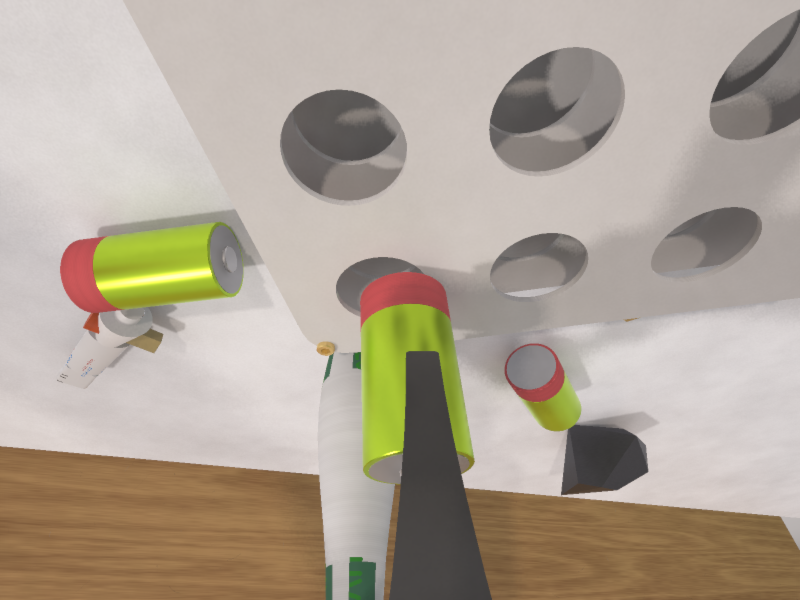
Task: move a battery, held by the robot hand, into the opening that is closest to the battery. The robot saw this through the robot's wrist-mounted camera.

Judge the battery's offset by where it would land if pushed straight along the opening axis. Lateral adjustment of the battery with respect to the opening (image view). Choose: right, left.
Left
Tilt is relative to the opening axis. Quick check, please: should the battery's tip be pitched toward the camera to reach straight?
No
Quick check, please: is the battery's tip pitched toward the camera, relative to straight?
Yes
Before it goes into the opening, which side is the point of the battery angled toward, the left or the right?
It's angled toward the left.
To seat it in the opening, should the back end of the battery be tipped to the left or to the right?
left
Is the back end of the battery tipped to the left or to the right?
right
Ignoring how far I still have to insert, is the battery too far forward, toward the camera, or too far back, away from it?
It's too far back.
